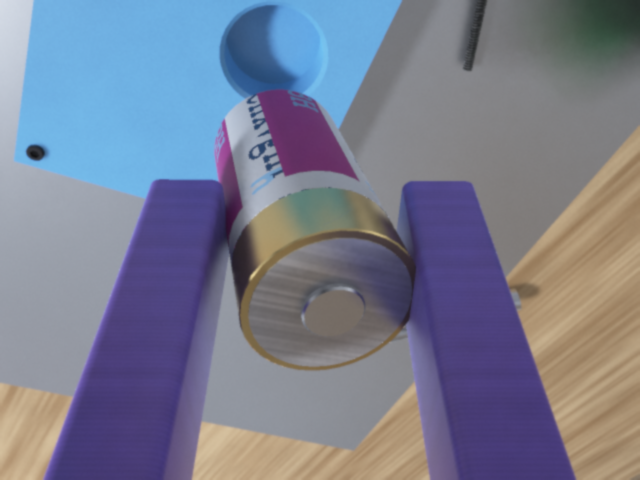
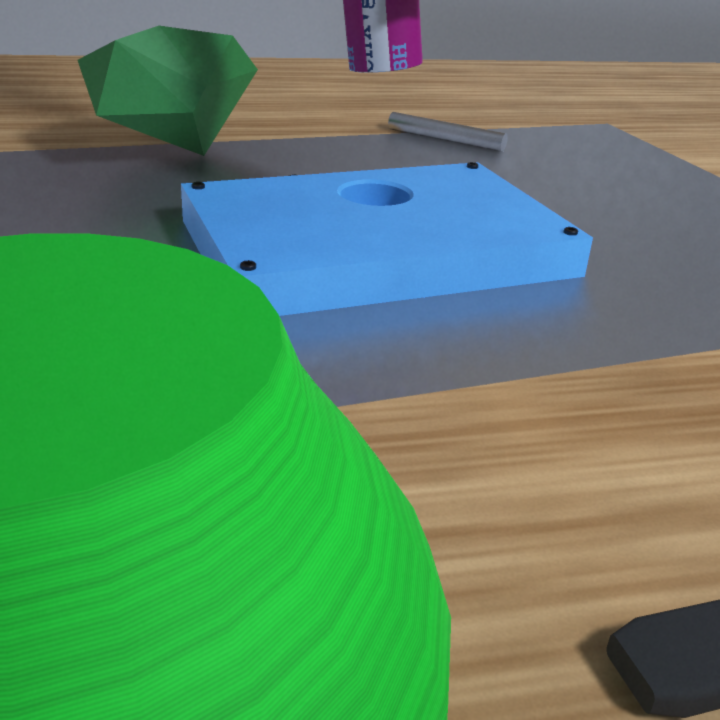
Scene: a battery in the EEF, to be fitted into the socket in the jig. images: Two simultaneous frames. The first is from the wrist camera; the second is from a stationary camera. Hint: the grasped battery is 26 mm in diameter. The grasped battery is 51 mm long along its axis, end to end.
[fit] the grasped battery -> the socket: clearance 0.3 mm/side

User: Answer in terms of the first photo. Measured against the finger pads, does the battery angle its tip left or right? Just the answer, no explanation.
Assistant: Left
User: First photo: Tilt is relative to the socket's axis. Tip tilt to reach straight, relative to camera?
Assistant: 4° toward the camera.
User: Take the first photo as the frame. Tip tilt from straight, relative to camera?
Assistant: 4° away from the camera.
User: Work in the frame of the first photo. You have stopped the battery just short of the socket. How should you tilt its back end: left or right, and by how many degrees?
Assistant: Left, 8°
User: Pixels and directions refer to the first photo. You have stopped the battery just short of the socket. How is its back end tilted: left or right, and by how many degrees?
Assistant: Right, 8°
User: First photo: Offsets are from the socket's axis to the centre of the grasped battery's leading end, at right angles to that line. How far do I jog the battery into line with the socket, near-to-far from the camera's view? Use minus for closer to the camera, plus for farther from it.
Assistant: -1 mm
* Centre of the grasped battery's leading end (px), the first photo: [277, 149]
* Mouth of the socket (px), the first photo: [274, 57]
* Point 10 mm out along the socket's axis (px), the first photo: [274, 72]
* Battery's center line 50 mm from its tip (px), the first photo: [332, 307]
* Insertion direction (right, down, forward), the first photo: [-0.07, -0.63, 0.77]
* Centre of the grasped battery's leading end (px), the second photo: [385, 66]
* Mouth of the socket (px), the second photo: [375, 192]
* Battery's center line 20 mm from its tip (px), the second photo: [381, 5]
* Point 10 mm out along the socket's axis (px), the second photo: [377, 166]
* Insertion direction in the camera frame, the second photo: [-0.05, 0.86, 0.51]
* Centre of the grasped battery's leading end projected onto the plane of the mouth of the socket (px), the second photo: [377, 191]
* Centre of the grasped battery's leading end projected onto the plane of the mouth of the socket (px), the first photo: [274, 62]
